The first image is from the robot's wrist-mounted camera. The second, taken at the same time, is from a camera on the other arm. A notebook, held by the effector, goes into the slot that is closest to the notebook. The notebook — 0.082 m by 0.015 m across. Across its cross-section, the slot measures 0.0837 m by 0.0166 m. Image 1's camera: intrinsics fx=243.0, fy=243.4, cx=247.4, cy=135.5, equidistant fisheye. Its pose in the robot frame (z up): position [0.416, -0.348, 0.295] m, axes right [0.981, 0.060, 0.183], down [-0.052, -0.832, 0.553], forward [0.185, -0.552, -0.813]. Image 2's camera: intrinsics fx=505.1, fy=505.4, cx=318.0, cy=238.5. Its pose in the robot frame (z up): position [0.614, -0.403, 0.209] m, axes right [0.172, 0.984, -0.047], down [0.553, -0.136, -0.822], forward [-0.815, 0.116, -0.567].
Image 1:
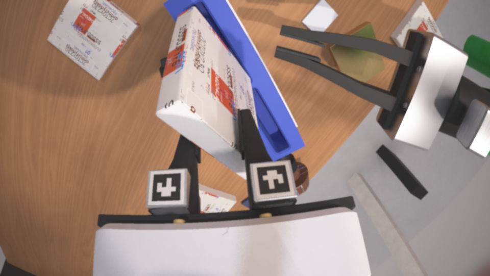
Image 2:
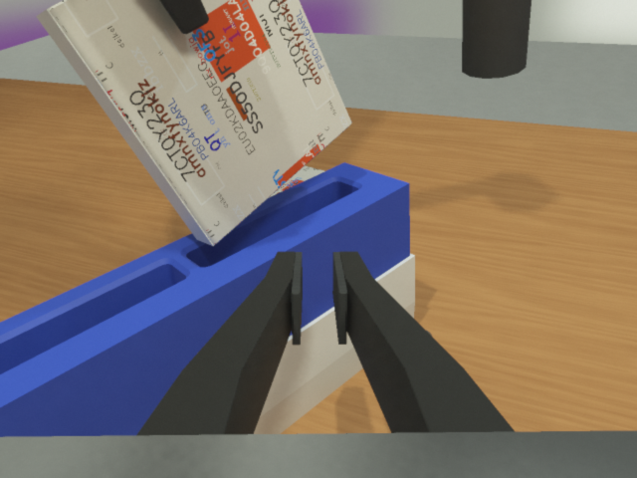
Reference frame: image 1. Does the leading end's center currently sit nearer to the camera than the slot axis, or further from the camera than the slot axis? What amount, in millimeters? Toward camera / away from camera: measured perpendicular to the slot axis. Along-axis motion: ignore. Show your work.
Image 1: leading end at (217, 50), slot at (219, 47)
Image 2: leading end at (279, 177), slot at (278, 216)
Let g be the gap along the axis, d the offset away from image 1's camera, and s the offset to the right in image 1
s ≈ -1.3 mm
In image 1 it looks 1.9 mm out along the axis: 0.27 g + 0.96 d + 0.01 s = 1.9
In image 2 it looks 15.4 mm out along the axis: 0.88 g - 0.02 d - 0.47 s = 15.4
Solving: g = 16.7 mm, d = -2.7 mm
=> nearer, 2.7 mm
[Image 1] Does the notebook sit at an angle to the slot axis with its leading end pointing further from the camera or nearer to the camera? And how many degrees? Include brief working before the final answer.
If it were straight, the notebook would be seen about 16° from end-on
It's seen about 35° from end-on
Its back end leans 35 - 16 = 19° further from the camera, so its leading end points nearer to the camera
=> nearer, 19 degrees
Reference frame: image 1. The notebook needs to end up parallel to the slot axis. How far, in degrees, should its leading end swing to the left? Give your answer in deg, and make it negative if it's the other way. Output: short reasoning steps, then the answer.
Leading end at (217, 50)
50 mm back along its center line: (218, 97)
If it were straight, that would be at (217, 74)
The difference has a component of 0.6 px to the right
At about 1.69 px/mm, that's 0.6 / 1.69 = 0.4 mm
Its back end leans asin(0.4 / 50) = 0° that way
=> 0
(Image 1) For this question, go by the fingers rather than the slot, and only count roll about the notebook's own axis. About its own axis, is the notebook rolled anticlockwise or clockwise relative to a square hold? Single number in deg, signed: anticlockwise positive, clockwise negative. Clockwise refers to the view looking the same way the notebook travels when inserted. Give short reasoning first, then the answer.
Across its leading end, its midline runs from (209, 54) to (225, 46)
Square in the fingers, that would run from (208, 51) to (226, 49)
So it's rolled about 29° anticlockwise
=> 29
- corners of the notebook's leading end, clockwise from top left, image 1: (177, 16), (193, 5), (250, 79), (236, 86)
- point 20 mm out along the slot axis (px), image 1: (219, 54)
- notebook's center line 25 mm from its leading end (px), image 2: (249, 125)
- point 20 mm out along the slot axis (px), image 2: (271, 172)
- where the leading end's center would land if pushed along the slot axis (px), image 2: (284, 213)
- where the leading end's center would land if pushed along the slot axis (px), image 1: (217, 44)
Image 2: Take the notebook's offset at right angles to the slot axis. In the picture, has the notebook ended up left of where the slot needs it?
No
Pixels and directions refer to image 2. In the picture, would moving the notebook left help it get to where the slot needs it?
Yes
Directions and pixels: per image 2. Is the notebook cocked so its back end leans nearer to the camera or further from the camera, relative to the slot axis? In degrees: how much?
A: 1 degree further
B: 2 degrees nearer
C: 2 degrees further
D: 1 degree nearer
B
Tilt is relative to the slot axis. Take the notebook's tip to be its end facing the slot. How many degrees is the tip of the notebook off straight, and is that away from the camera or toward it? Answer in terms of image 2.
2°, away from the camera
